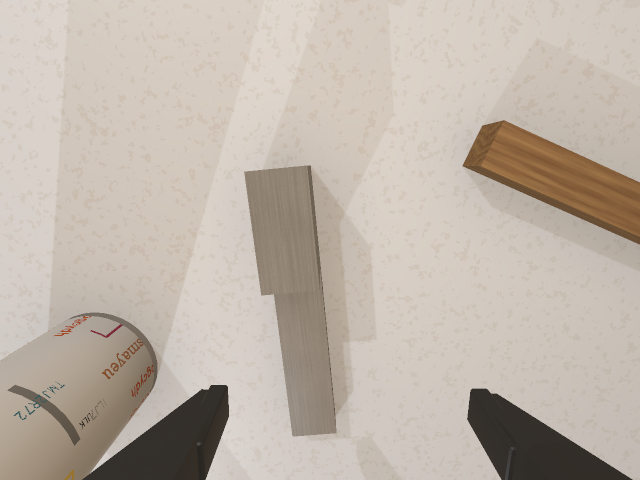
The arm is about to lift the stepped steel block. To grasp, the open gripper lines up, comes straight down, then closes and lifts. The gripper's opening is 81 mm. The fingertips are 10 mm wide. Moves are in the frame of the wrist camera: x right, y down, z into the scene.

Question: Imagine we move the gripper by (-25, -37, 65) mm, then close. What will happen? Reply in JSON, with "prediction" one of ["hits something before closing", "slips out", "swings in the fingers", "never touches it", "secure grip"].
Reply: {"prediction": "secure grip"}

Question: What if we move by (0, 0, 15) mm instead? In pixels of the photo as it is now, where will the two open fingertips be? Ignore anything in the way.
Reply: (238, 382) and (451, 385)

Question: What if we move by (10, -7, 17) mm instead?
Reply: (266, 361) and (475, 364)

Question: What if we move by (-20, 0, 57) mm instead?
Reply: (218, 348) and (380, 350)
